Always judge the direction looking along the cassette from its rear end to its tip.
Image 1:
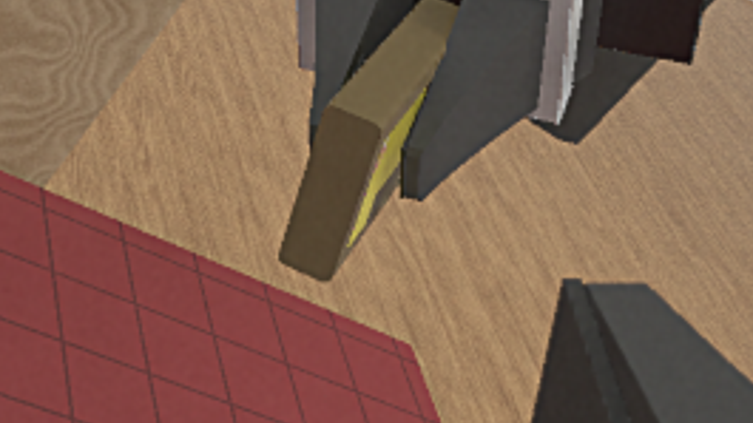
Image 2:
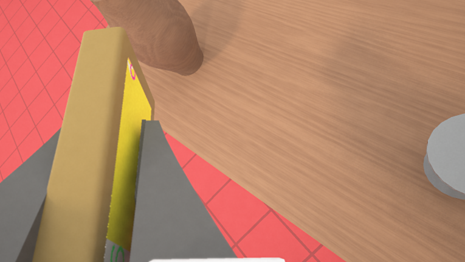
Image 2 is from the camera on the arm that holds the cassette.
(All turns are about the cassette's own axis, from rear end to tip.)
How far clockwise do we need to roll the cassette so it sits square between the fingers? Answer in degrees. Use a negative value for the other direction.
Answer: +11
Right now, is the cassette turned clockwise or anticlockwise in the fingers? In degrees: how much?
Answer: anticlockwise, 11°
